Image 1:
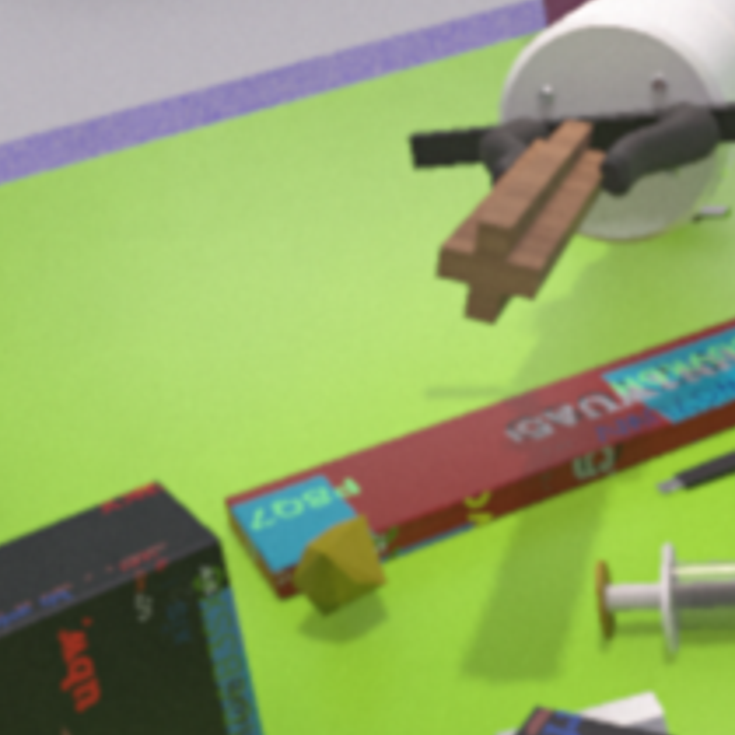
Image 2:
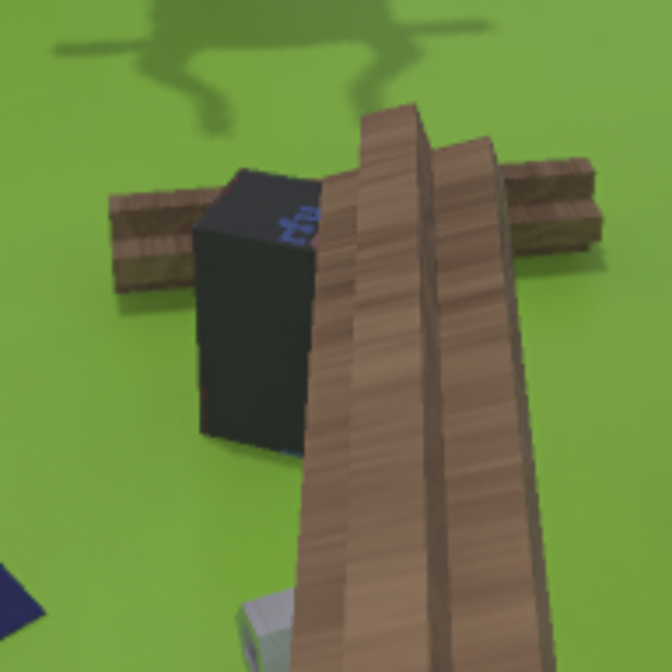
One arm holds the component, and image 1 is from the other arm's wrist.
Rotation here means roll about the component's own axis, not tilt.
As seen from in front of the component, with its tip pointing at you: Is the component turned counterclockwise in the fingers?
no
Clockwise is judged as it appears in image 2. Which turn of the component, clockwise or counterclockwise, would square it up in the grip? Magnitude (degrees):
clockwise, 18.3°
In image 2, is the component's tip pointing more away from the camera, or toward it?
away
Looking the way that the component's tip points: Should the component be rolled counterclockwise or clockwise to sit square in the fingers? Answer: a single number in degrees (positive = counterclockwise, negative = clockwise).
-18.3
